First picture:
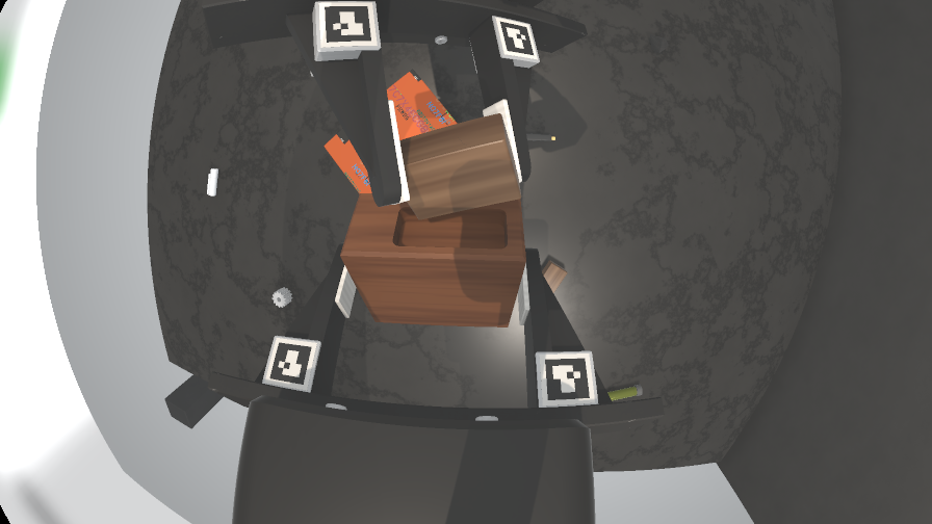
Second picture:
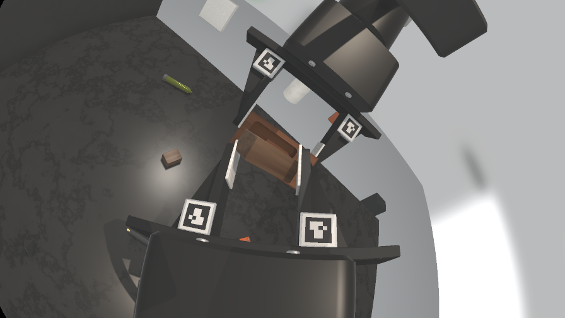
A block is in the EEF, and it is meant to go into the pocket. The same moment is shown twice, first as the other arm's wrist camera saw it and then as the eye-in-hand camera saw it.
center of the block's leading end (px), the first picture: (468, 194)
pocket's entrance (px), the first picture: (450, 226)
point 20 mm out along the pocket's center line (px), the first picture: (448, 180)
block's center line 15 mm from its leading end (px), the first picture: (452, 159)
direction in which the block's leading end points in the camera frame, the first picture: [0.28, 0.53, 0.80]
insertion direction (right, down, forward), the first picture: [-0.03, 0.57, 0.82]
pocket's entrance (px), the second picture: (270, 145)
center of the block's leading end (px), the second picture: (260, 150)
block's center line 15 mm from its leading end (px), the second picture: (269, 158)
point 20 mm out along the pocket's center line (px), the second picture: (275, 149)
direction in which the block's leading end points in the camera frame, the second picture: [-0.48, -0.31, 0.82]
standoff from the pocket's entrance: 8.8 mm
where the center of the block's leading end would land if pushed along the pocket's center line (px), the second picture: (259, 148)
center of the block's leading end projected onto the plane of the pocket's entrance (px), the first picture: (467, 213)

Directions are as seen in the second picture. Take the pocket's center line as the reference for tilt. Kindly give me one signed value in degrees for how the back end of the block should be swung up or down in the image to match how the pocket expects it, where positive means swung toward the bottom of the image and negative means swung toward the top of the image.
-9°

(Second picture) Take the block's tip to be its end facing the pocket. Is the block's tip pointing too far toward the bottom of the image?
No

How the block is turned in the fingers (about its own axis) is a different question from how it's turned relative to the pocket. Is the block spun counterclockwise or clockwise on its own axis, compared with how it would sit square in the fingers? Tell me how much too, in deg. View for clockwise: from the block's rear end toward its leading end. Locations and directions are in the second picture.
33° clockwise

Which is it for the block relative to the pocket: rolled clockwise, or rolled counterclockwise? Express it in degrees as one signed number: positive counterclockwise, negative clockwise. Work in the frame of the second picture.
2

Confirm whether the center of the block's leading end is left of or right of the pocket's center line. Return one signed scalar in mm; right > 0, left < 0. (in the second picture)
-7.9

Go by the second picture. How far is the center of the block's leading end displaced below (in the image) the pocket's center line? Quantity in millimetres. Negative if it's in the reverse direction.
1.8

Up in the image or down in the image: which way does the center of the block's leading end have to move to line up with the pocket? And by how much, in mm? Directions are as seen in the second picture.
1.8 mm up

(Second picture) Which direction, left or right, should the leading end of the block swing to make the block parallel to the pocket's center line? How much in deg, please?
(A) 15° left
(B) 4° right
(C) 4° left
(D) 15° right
D

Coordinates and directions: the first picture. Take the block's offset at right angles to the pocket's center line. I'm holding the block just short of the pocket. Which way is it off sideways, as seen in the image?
Right.

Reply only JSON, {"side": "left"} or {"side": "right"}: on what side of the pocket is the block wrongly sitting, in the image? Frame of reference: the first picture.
{"side": "right"}
